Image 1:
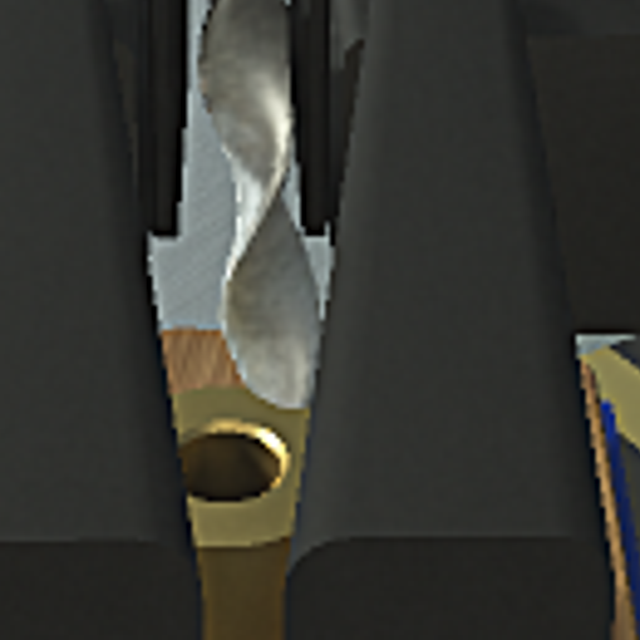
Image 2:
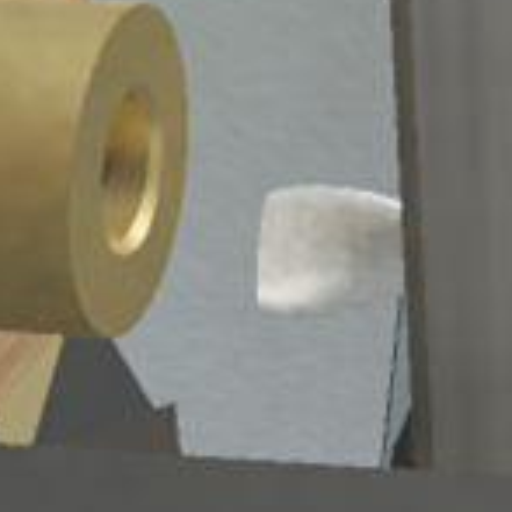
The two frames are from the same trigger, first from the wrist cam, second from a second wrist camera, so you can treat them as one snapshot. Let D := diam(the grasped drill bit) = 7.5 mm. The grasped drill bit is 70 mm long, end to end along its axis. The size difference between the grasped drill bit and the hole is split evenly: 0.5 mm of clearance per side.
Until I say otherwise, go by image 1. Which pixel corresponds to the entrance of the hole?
(225, 460)

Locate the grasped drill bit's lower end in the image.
(276, 387)

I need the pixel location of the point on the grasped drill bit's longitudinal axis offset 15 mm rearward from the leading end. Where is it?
(260, 198)

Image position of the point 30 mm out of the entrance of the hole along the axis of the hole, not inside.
(221, 102)

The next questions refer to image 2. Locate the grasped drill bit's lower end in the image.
(266, 253)

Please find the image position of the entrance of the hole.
(132, 169)

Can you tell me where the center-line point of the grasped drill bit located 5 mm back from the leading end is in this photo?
(355, 249)

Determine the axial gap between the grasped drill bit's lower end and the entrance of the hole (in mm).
7.7

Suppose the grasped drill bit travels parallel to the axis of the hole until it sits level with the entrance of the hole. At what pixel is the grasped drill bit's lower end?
(128, 244)

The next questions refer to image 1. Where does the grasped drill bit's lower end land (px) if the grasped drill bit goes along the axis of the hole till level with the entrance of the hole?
(276, 475)

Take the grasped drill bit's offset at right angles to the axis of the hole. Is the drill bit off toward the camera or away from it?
toward

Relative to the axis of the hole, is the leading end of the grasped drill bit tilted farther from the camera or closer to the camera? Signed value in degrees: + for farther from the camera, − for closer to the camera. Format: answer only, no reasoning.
-5

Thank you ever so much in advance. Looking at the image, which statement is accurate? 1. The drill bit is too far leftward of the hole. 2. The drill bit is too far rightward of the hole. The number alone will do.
2

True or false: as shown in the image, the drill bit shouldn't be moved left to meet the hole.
False

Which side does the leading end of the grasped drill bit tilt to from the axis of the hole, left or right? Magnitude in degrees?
4° right

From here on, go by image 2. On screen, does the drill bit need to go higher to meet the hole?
Yes
